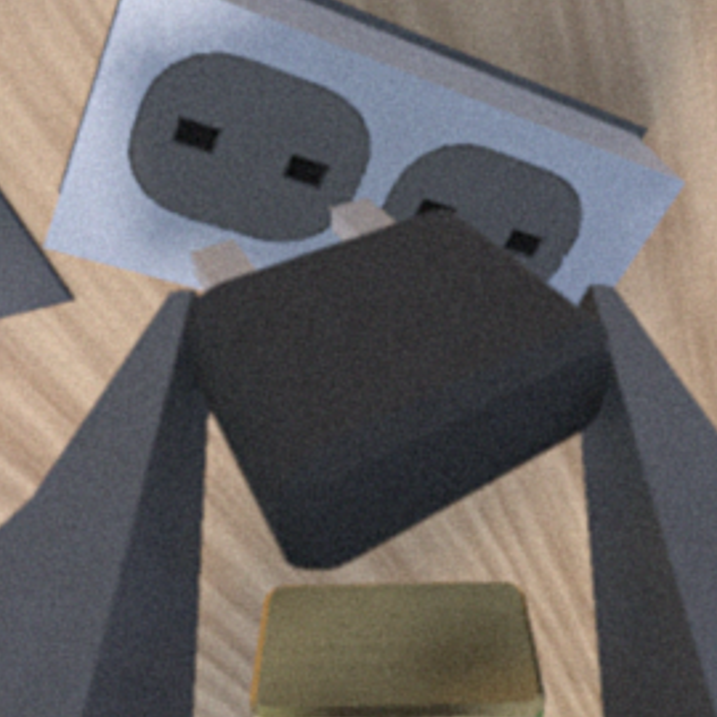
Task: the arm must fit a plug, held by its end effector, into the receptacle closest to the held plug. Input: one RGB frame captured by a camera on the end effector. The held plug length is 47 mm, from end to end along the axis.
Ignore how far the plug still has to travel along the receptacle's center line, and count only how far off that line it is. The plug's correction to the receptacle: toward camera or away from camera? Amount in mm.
Away from camera, 3.4 mm.

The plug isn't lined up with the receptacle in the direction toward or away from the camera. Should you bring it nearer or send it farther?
Farther

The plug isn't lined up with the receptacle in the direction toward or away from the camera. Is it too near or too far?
Too near

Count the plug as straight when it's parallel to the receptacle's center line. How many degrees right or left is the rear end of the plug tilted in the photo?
22° right.

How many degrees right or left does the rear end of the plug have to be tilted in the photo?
22° left.

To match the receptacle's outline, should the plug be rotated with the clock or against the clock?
with

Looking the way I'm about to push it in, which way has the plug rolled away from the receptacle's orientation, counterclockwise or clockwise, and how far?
Counterclockwise, 26°.

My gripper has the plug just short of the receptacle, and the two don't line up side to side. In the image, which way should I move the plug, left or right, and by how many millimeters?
Left, 5.1 mm

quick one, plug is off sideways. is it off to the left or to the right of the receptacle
to the right

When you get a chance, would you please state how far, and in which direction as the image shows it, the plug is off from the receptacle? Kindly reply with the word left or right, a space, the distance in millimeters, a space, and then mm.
right 5.1 mm

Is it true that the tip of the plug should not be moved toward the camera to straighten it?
No
